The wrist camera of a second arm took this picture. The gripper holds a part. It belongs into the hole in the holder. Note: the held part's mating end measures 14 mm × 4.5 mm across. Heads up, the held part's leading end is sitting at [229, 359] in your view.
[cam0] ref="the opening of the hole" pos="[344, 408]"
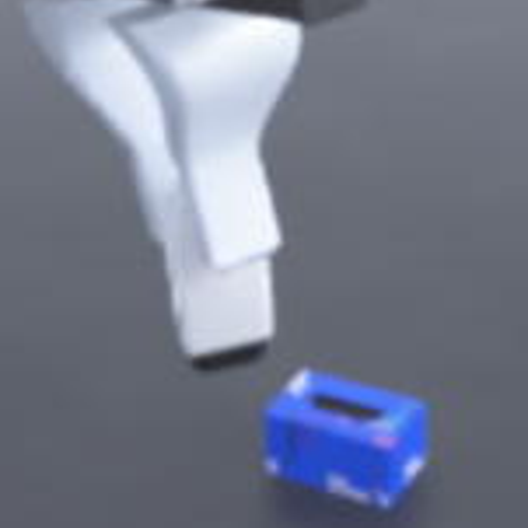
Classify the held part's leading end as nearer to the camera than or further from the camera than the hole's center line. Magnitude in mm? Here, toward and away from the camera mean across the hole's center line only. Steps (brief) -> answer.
Tip at [229, 359], hole at [344, 408]
Gap along the axis ≈ 12.1 mm
Pushed straight in, it lands at [232, 413]
Its miss has a component of 1.9 px nearer to the camera
Scale that way ≈ 2.96 px/mm
Offset = 1.9 / 2.96 = 0.6 mm
So: nearer, 0.6 mm
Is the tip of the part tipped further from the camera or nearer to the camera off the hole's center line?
further
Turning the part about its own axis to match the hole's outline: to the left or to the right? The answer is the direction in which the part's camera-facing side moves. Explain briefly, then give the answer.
Across its tip, its midline runs from [193, 368] to [266, 350]
Matched to the hole, that would run from [196, 346] to [263, 371]
So it's rolled about 43° to the right
So: left
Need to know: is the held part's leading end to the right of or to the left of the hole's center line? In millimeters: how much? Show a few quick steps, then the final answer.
Tip at [229, 359], hole at [344, 408]
Gap along the axis ≈ 12.1 mm
Pushed straight in, it lands at [232, 413]
Its miss has a component of 112.2 px to the left
Scale that way ≈ 5.3 px/mm
Offset = 112.2 / 5.3 = 21.2 mm
So: left, 21.2 mm
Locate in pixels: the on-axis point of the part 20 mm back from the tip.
[220, 287]
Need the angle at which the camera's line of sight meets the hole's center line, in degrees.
56°
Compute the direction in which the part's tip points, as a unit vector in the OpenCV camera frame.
[0.08, 0.64, 0.77]
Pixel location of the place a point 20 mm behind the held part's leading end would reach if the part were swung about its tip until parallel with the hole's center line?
[224, 264]
